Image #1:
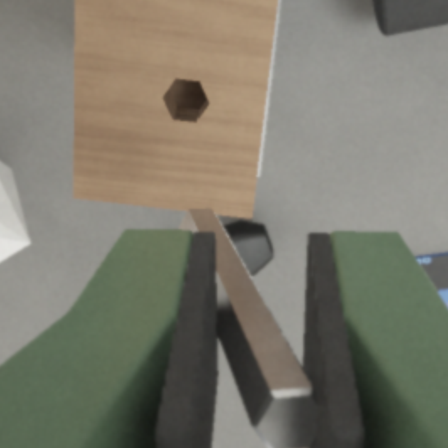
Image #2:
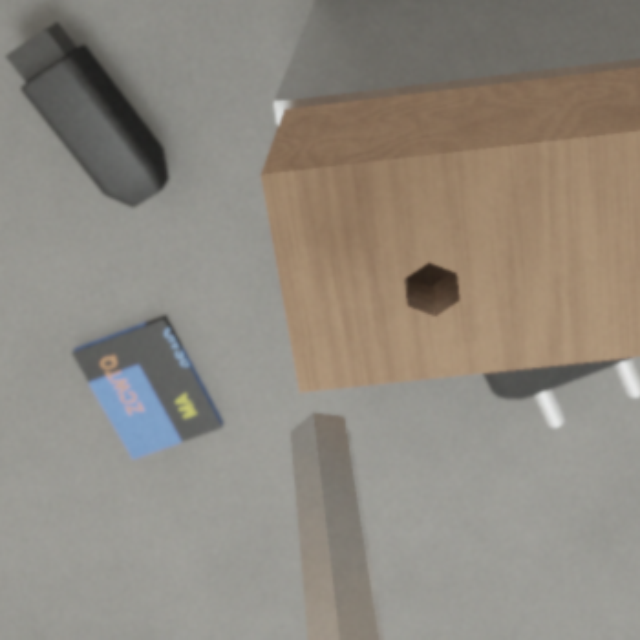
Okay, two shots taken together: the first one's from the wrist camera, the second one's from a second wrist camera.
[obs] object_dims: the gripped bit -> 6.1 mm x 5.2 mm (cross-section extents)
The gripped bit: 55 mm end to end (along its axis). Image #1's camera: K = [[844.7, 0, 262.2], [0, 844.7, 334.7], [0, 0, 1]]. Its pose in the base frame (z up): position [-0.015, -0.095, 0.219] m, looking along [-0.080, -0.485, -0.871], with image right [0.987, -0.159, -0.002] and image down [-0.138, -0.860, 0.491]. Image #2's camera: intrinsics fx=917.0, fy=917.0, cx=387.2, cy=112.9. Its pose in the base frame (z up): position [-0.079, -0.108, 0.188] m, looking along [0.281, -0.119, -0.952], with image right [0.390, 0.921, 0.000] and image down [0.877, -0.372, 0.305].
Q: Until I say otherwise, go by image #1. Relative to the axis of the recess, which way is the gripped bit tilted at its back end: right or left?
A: Right
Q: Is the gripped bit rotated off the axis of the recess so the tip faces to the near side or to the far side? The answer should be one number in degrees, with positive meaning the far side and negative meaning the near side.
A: 9
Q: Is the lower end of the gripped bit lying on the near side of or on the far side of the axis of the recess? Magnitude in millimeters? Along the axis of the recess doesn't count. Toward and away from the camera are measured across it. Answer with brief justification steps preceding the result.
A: Image #1: tip at (200, 227), recess at (186, 100)
Image #2: tip at (320, 432), recess at (432, 289)
Let g be the gap along the axis, d the offset away from image #1's camera, and s the offset to the right in image #1
s ≈ 5.9 mm
In image #1 it looks 14.6 mm out along the axis: 0.26 g + 0.96 d - 0.09 s = 14.6
In image #2 it looks 12.3 mm out along the axis: 0.48 g - 0.11 d + 0.87 s = 12.3
Solving: g = 17.5 mm, d = 11.0 mm
Final answer: Far side, 11.0 mm
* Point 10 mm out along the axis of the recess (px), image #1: (179, 119)
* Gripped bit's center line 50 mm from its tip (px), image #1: (279, 396)
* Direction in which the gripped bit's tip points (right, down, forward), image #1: [-0.19, -0.38, 0.91]
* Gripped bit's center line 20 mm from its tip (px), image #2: (345, 631)
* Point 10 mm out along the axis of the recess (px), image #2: (436, 338)
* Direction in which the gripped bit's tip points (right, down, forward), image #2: [-0.16, -0.45, 0.88]
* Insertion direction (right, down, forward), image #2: [0.00, -0.31, 0.95]
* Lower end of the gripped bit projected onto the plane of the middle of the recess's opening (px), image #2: (331, 334)
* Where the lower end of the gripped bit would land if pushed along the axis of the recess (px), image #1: (208, 183)
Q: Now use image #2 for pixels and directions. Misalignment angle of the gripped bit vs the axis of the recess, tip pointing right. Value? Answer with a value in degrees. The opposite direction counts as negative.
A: -9
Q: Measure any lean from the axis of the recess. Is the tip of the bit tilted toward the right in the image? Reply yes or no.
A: no
